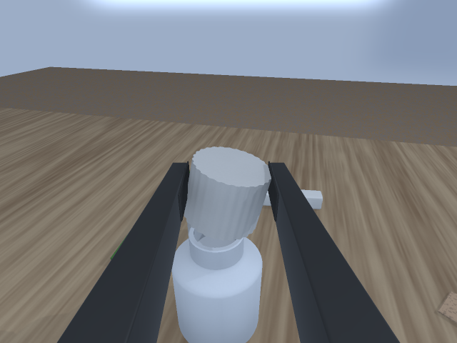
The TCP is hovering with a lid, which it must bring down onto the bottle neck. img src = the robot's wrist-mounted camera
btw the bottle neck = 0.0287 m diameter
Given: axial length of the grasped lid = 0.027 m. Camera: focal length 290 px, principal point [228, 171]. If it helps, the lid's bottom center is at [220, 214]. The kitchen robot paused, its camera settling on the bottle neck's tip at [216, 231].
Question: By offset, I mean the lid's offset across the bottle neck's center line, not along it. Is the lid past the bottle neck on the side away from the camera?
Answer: No
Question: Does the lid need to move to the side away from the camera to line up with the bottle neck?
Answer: Yes
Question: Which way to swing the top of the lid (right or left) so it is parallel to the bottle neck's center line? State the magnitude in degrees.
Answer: left, 12°
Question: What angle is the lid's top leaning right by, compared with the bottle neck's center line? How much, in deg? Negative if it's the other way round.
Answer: +12
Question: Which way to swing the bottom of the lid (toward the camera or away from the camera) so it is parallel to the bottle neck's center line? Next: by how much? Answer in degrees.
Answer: toward, 1°
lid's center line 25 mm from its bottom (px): [231, 168]
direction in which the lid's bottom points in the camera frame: [-0.21, 0.86, 0.47]
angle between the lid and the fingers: 90°
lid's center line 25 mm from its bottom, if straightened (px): [219, 167]
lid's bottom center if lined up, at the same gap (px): [215, 205]
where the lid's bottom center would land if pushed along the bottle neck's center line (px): [221, 241]
